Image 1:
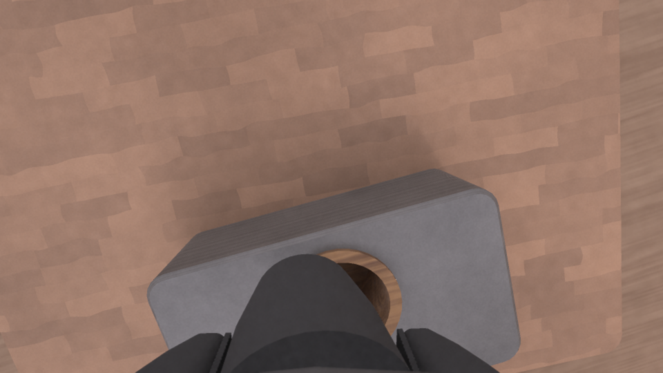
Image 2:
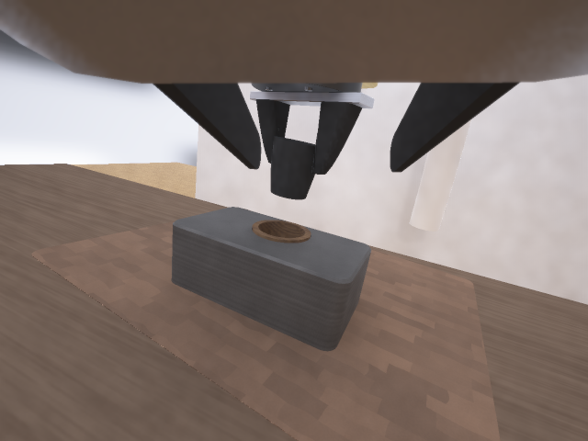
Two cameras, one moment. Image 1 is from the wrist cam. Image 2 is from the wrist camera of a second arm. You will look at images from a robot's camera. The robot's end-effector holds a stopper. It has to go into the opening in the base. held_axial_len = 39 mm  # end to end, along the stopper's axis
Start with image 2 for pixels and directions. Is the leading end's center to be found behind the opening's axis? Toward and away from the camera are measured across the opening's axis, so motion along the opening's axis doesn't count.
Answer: Yes
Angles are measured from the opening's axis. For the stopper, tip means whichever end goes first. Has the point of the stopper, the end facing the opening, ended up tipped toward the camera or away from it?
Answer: Away from it
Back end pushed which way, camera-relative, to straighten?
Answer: Away from the camera.
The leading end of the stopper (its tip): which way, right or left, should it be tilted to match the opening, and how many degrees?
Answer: Right, 3°
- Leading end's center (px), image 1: [305, 301]
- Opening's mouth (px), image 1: [342, 308]
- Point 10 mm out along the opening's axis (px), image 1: [345, 325]
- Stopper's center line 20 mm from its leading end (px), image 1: [309, 350]
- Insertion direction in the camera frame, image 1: [-0.07, -0.21, 0.98]
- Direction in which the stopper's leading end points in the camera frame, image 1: [-0.13, -0.20, 0.97]
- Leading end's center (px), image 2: [288, 194]
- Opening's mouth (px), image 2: [282, 229]
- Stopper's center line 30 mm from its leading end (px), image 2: [296, 154]
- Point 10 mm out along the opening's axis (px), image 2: [283, 215]
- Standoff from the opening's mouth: 22 mm
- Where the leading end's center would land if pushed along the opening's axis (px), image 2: [284, 221]
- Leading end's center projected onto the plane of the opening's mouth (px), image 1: [305, 266]
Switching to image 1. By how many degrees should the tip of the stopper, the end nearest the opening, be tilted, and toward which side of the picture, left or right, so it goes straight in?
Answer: 4° to the right
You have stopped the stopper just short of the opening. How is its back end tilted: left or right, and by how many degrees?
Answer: Right, 4°
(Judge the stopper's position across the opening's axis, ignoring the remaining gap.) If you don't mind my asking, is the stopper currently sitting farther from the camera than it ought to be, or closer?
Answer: closer
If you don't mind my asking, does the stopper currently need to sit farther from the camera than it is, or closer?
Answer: farther
